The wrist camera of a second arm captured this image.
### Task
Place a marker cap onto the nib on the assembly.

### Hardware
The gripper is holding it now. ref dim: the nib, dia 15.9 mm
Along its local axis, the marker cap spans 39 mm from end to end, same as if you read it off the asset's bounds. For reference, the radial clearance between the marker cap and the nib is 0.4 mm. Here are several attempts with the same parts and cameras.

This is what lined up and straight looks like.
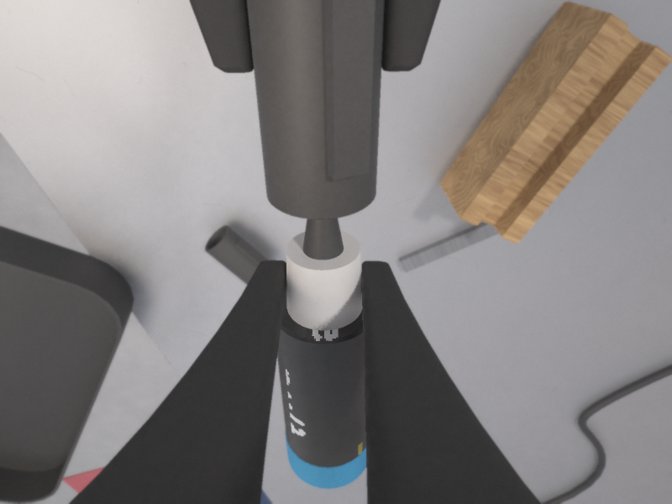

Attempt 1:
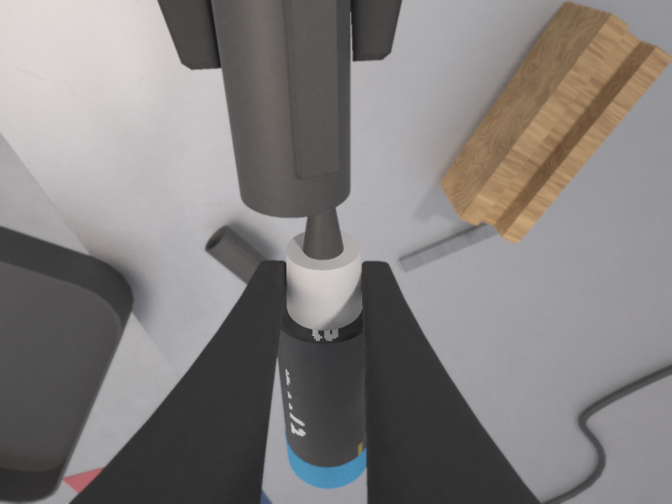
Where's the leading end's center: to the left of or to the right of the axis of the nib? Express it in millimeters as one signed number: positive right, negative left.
-4.6

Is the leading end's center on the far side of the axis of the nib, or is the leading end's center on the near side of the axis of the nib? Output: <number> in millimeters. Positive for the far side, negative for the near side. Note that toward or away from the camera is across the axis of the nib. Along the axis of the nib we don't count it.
-0.1

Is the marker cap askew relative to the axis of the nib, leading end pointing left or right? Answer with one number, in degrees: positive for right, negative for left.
+1

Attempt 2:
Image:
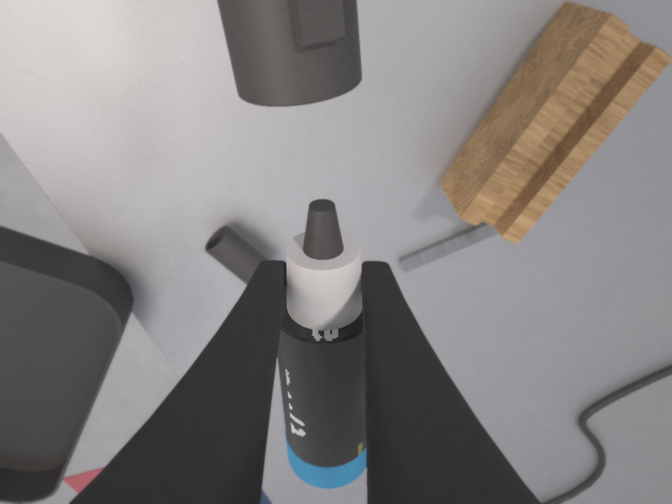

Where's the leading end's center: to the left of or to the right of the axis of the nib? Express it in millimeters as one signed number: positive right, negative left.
-2.9

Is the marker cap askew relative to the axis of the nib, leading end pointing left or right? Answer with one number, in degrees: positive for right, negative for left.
+5

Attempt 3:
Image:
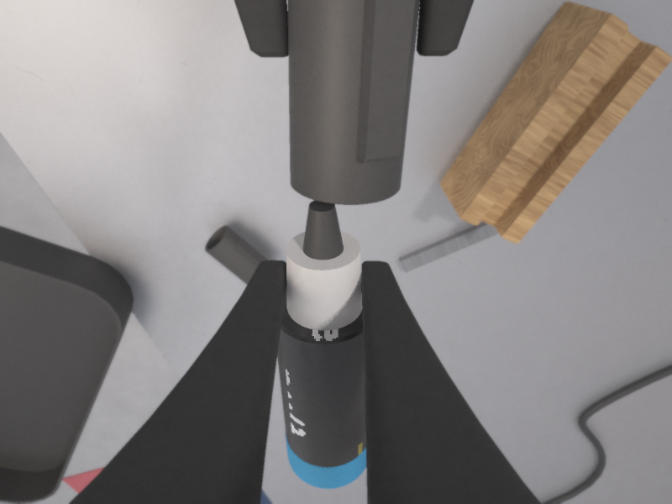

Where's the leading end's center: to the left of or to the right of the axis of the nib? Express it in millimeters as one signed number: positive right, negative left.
+4.2

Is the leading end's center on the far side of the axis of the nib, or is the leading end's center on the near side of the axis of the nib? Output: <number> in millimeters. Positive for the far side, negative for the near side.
+0.1

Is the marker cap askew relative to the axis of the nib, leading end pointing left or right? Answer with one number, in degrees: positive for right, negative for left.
-2

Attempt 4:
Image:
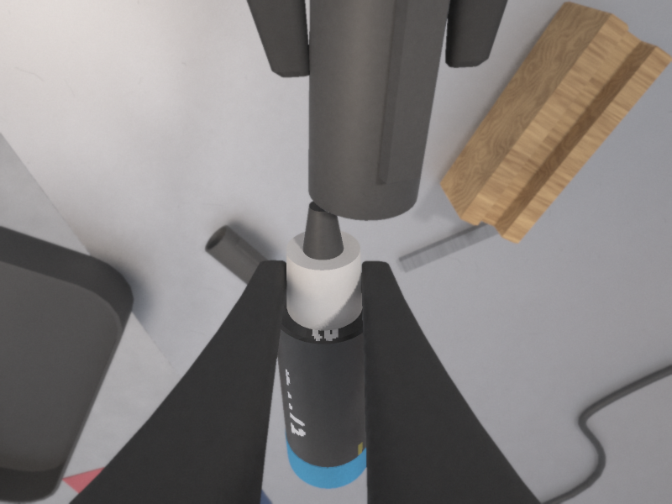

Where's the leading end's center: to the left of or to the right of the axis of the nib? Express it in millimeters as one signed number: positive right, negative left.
+7.3

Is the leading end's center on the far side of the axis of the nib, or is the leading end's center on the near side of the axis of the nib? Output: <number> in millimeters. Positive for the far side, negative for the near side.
+0.2

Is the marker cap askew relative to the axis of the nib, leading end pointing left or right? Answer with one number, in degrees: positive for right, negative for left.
-3

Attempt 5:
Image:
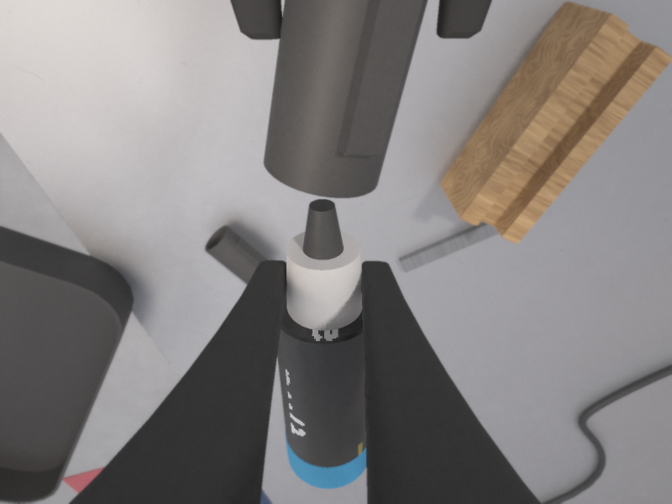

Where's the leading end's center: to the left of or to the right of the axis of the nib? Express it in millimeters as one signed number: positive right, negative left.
0.0

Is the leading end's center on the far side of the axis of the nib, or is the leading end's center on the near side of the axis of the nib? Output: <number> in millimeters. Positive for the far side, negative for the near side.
-2.4

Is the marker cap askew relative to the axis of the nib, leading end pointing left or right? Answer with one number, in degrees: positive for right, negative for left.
-12

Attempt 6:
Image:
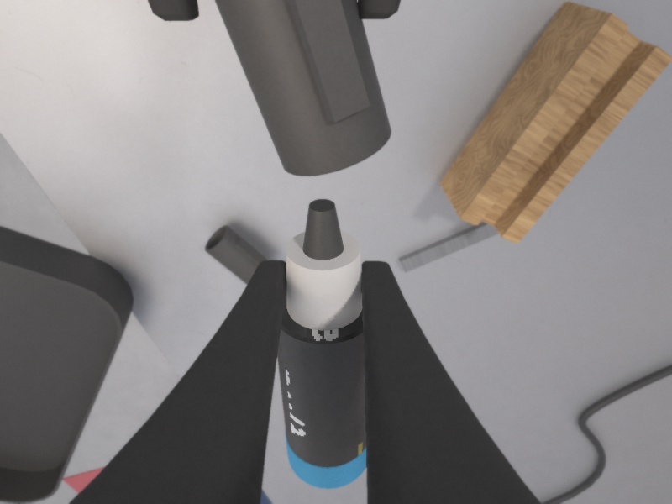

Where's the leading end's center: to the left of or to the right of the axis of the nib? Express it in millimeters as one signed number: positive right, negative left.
+2.8

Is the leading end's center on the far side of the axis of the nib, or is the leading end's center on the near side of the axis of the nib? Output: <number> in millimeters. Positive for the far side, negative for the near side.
+1.3

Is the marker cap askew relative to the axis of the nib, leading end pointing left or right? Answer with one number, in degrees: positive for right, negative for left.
+17

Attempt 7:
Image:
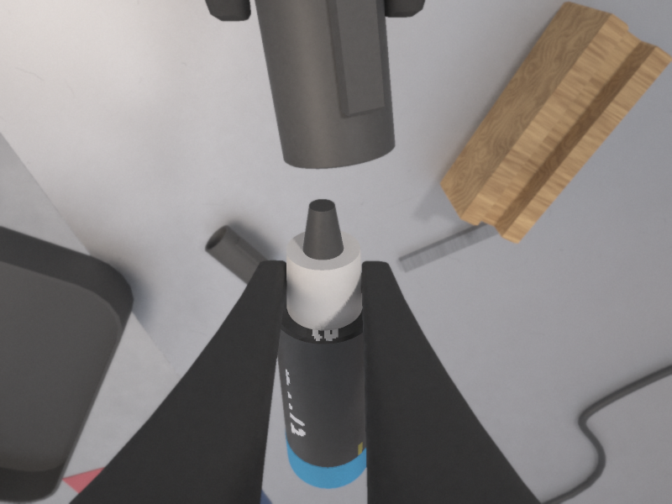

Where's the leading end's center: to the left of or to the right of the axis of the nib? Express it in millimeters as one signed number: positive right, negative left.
+3.2

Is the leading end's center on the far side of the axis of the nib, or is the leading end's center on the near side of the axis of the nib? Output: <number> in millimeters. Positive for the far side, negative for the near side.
+1.8

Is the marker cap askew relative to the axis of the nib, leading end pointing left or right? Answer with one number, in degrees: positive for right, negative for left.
+7
